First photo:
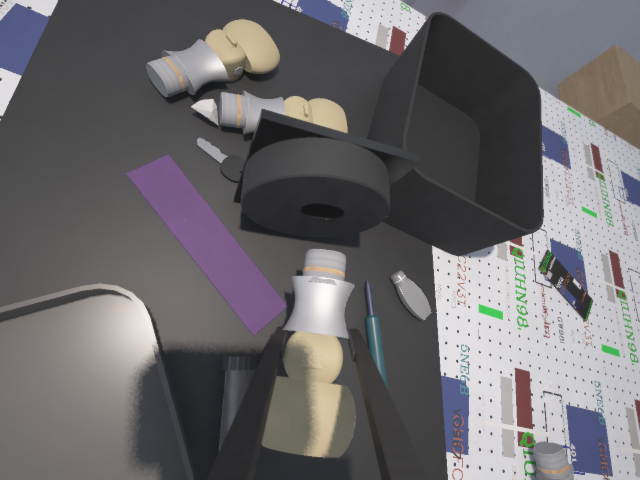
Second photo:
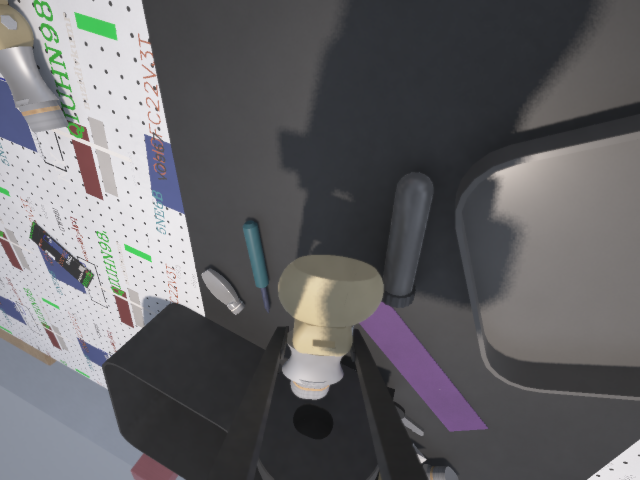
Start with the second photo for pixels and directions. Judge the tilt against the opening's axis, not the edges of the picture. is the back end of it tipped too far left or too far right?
right
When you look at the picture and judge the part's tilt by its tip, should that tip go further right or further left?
The tip should go further right.
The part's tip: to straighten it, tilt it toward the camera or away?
Toward, by 3°.
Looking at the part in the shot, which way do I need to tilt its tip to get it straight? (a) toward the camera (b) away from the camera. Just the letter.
a
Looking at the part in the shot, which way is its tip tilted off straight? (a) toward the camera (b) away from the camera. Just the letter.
b
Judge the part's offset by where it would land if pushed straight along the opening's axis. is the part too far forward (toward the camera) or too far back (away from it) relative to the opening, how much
too far back, 9 mm
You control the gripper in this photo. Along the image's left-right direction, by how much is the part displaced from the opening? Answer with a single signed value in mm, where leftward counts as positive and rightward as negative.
+3 mm
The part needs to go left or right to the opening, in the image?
Right
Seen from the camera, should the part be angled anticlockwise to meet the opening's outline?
No
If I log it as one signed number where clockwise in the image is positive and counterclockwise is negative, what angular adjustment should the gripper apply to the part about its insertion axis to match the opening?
20°
